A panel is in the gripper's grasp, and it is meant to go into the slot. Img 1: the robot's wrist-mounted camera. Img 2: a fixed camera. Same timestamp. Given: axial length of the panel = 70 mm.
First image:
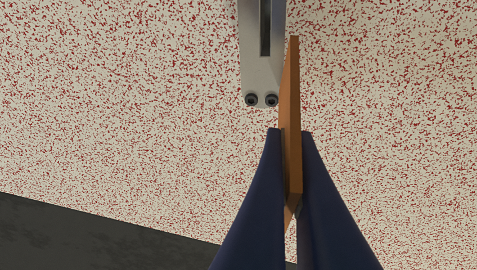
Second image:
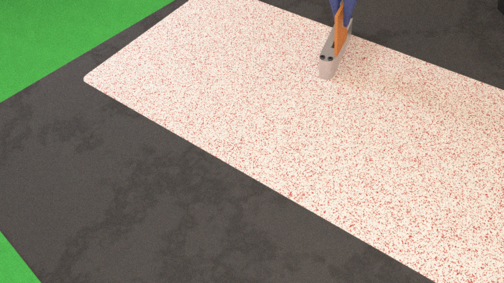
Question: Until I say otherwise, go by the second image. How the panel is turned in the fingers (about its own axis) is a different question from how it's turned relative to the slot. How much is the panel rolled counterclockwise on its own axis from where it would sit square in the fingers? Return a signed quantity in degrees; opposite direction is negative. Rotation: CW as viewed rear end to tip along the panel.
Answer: 0
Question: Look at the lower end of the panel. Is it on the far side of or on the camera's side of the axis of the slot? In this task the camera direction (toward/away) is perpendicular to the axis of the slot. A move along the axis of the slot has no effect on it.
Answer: Camera's side
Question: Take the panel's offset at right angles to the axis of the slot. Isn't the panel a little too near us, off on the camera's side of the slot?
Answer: Yes
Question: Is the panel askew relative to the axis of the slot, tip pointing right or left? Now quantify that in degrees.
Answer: Right, 2°
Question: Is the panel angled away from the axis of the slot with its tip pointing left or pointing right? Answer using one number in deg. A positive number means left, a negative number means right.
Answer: -2
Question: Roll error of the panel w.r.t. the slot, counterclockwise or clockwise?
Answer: Clockwise
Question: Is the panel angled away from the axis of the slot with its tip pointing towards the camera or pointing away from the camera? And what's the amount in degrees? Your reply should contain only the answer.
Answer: Away, 13°
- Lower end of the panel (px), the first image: (288, 65)
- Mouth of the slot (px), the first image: (265, 21)
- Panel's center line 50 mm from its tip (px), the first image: (287, 162)
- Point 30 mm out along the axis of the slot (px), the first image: (259, 52)
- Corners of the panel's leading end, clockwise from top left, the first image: (290, 34), (298, 35), (286, 91), (278, 90)
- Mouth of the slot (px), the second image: (336, 40)
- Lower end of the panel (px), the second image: (340, 46)
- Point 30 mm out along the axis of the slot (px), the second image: (337, 20)
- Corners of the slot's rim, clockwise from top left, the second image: (338, 32), (341, 33), (334, 48), (331, 47)
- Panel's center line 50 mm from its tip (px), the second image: (341, 18)
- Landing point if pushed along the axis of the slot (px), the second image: (340, 50)
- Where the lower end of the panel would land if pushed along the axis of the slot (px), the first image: (288, 60)
